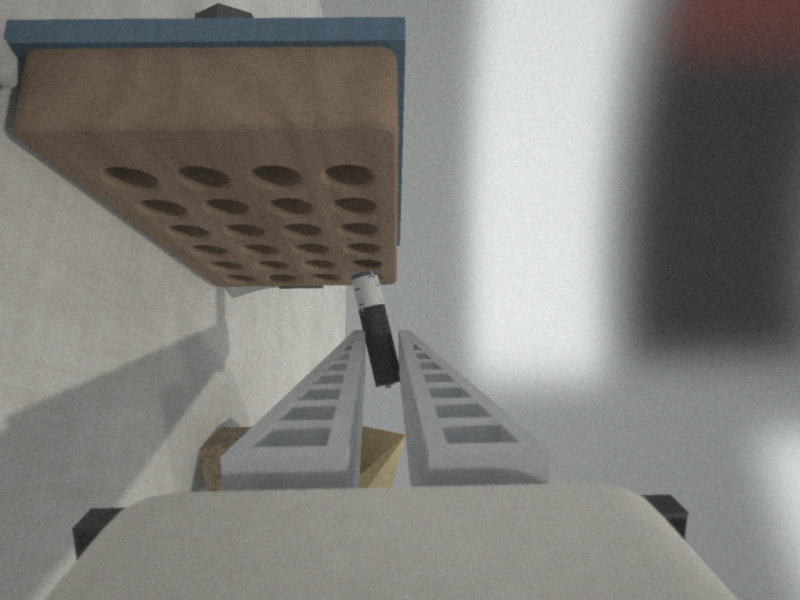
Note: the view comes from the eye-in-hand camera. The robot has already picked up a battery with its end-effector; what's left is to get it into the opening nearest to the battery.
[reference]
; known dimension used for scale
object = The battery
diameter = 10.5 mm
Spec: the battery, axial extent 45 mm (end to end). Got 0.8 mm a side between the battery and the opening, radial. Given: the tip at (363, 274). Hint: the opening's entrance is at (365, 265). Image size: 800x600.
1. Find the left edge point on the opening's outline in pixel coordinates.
(349, 264)

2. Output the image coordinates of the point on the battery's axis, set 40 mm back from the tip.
(387, 374)

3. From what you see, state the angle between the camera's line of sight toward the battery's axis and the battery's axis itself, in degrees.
77°

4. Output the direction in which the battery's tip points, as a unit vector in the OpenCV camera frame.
[-0.23, -0.96, 0.16]

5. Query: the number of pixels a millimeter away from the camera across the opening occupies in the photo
0.8

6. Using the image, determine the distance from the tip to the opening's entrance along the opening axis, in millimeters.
3.1 mm

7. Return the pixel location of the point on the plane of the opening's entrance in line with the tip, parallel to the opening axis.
(363, 266)

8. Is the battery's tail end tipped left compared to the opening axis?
no

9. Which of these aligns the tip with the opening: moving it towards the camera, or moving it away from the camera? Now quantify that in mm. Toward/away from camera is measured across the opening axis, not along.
towards, 1.8 mm

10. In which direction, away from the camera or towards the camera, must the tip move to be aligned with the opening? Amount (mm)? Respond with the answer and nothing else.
towards, 1.8 mm

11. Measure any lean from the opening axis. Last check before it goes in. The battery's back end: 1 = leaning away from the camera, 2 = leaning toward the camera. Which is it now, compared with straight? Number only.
1

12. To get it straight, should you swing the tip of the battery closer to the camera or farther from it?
farther

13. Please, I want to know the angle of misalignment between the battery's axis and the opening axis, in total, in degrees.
13°
